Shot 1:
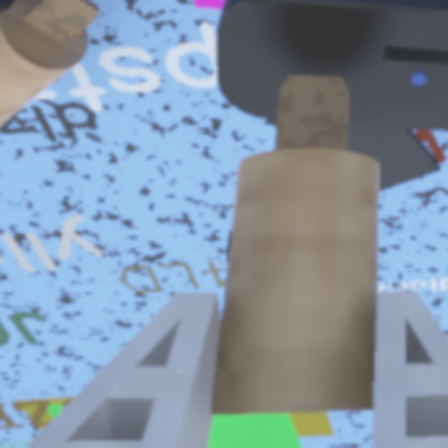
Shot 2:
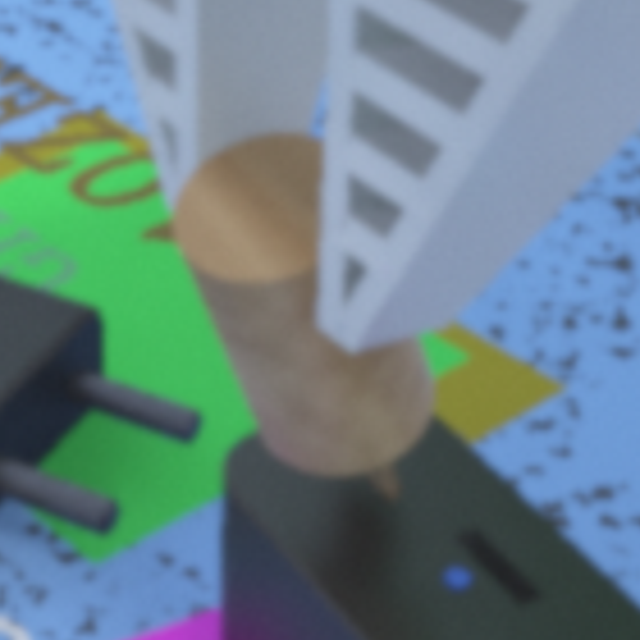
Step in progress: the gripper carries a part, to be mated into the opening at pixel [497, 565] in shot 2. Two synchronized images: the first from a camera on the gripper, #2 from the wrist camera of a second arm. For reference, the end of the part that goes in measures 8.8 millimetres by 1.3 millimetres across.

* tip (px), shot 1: [315, 77]
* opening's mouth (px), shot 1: [422, 55]
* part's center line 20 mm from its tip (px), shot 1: [304, 246]
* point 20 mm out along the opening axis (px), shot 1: [426, 194]
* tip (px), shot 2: [374, 475]
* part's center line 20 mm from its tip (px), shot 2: [317, 331]
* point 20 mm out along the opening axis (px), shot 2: [513, 376]
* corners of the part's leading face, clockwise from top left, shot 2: [350, 455], [359, 449], [398, 496], [389, 502]
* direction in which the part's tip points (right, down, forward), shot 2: [0.33, 0.72, 0.61]
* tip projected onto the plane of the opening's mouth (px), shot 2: [373, 489]
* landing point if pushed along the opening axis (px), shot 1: [316, 68]
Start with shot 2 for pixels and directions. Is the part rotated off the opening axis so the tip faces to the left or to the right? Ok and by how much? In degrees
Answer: right, 15°
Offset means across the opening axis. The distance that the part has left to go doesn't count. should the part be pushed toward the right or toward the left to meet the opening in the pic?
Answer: toward the right
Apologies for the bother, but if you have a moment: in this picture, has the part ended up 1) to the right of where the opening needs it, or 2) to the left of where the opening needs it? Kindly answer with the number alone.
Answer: 2
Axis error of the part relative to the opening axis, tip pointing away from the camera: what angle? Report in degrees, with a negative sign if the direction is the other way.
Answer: 15
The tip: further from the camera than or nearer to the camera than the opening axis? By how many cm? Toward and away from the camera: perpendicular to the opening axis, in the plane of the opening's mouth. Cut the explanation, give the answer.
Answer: further, 0.9 cm
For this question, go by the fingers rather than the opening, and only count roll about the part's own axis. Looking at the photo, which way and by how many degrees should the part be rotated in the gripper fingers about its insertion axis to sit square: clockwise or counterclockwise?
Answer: counterclockwise, 8°
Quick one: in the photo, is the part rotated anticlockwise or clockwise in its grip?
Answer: It's rotated clockwise in its grip.
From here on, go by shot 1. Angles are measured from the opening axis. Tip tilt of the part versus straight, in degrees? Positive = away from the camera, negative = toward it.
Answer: -21°
